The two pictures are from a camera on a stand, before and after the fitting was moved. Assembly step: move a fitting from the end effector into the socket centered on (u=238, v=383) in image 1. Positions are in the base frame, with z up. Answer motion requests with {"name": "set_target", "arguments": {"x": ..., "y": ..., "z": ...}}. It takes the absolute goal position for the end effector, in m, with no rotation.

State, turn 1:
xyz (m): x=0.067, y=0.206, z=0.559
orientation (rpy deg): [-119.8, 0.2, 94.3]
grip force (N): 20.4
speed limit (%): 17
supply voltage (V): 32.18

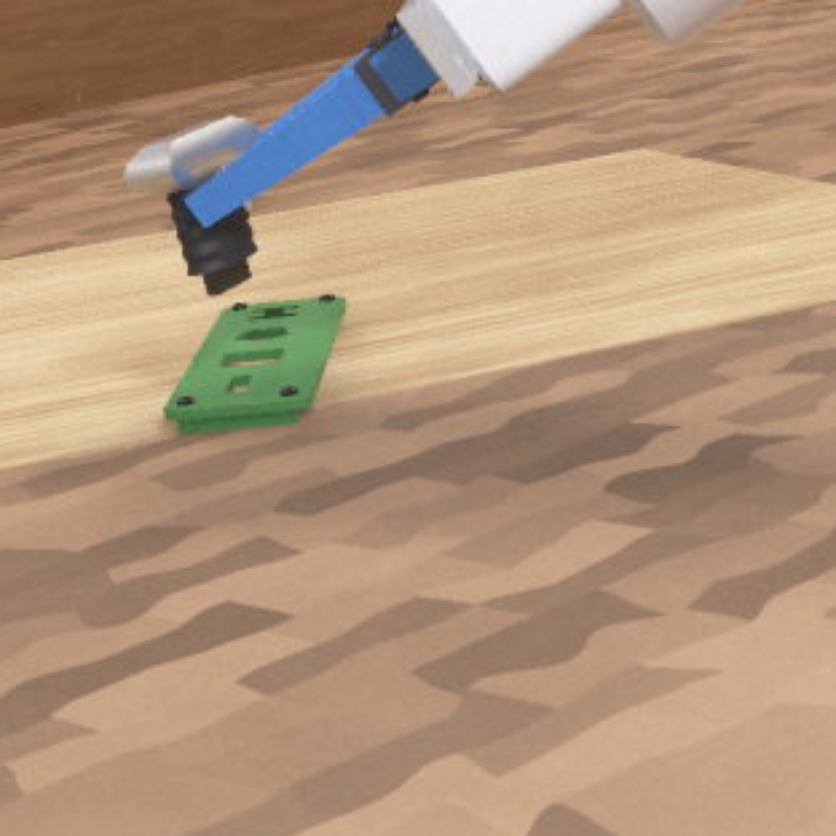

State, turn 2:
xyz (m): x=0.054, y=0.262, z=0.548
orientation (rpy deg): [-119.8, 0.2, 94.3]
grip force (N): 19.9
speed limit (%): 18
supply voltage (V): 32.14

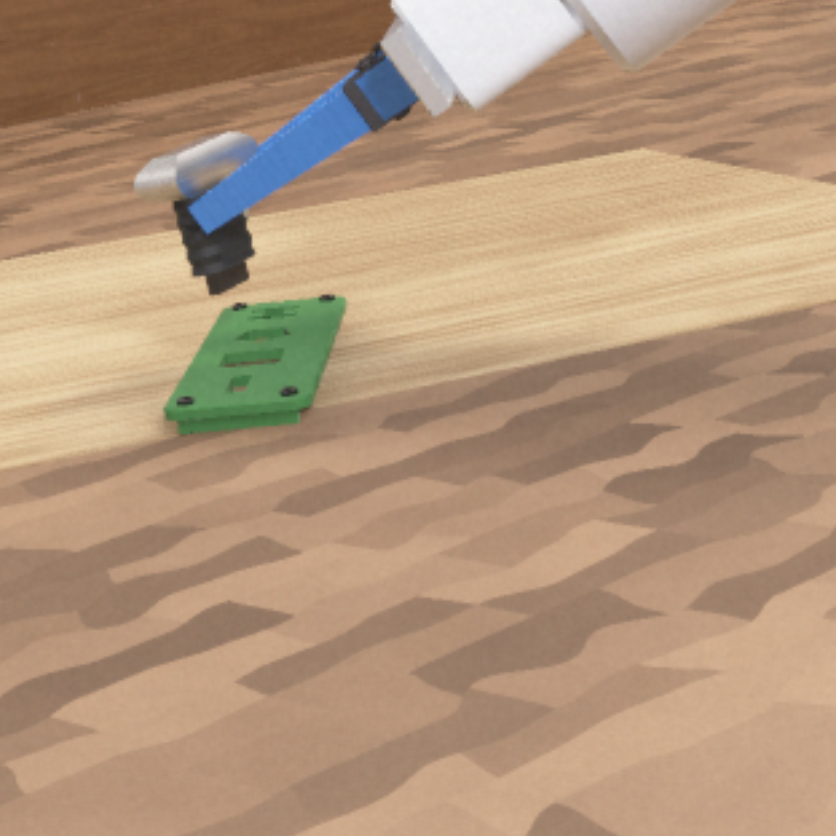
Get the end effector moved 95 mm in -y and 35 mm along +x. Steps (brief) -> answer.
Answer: Now at x=0.054, y=0.262, z=0.548
Move by x=0.035, y=-0.095, z=0.000
x: 0.054 + 0.035 = 0.089
y: 0.262 - 0.095 = 0.167
z: 0.548 + 0.000 = 0.548
Answer: {"name": "set_target", "arguments": {"x": 0.089, "y": 0.167, "z": 0.548}}

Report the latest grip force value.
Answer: 19.9 N

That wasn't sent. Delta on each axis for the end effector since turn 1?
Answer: x=-0.013, y=0.056, z=-0.011
